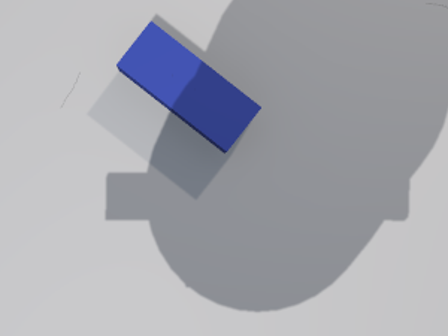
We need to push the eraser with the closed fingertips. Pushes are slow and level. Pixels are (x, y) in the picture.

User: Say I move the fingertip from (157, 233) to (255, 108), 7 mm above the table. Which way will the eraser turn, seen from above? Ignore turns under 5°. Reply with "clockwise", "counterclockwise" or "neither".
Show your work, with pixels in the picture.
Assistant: In the picture, it goes mostly up.
The center of mass is at (188, 88).
The push's line passes right of the center of mass.
Pushing up, right of the center of mass, turns it counterclockwise.
Answer: counterclockwise
